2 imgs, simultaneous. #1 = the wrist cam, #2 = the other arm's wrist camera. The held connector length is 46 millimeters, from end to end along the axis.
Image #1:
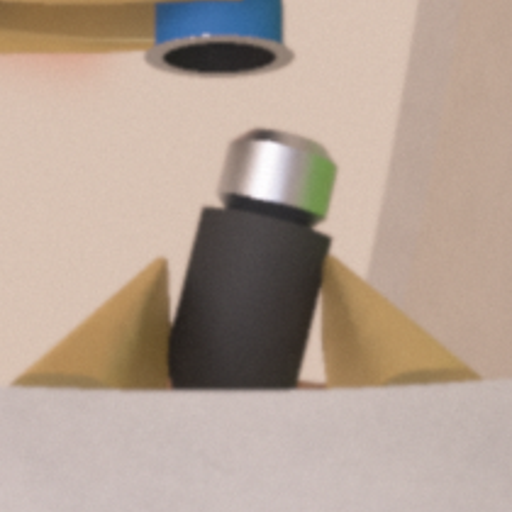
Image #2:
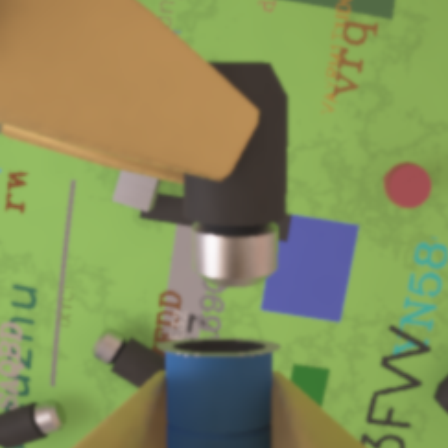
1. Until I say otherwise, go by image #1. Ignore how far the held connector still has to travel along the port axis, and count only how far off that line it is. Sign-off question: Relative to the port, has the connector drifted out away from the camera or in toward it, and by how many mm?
Out away from the camera, 3.4 mm
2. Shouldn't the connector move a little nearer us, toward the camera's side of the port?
Yes
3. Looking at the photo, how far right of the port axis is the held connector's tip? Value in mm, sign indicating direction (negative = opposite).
10.8
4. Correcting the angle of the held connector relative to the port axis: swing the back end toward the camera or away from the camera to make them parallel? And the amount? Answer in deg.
0 degrees
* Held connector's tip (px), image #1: (287, 140)
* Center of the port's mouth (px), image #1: (219, 58)
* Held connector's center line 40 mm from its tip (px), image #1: (228, 380)
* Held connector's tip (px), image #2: (234, 278)
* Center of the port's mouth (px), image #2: (219, 346)
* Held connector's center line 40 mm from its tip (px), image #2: (235, 90)
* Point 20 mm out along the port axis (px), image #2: (219, 246)
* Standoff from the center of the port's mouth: 13.1 mm
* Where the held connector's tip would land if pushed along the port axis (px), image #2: (234, 338)
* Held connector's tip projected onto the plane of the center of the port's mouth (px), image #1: (285, 62)
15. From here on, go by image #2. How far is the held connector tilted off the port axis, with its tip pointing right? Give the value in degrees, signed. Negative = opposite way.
0
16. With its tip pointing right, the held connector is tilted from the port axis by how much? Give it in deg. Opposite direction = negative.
0
